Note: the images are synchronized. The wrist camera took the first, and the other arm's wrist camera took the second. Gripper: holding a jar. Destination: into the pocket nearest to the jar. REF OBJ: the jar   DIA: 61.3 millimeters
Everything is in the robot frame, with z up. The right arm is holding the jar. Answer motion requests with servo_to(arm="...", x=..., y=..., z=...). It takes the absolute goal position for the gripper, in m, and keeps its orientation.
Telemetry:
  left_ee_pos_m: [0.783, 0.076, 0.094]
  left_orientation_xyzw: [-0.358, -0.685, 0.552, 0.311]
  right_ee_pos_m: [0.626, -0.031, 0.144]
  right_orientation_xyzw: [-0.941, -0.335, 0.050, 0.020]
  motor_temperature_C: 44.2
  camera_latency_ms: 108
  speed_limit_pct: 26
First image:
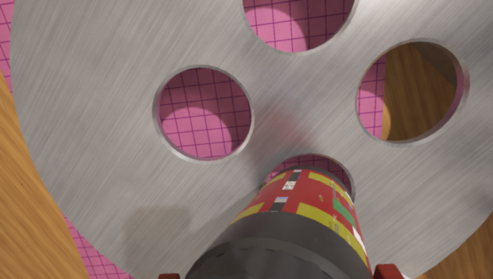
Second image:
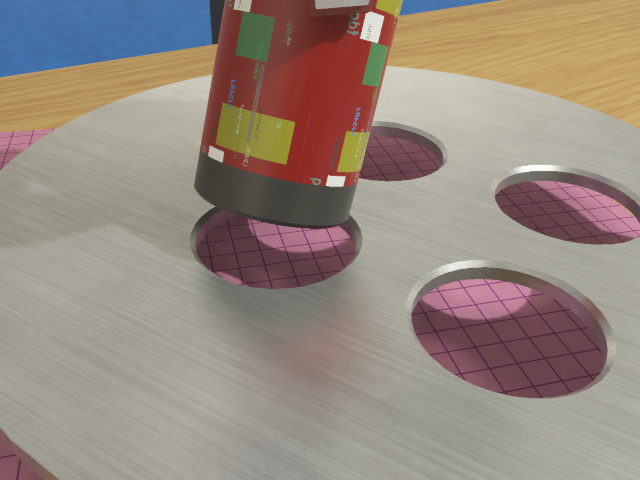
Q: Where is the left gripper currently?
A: [0.783, 0.076, 0.094]

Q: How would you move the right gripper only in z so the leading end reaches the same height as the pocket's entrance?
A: servo_to(arm="right", x=0.626, y=-0.031, z=0.132)
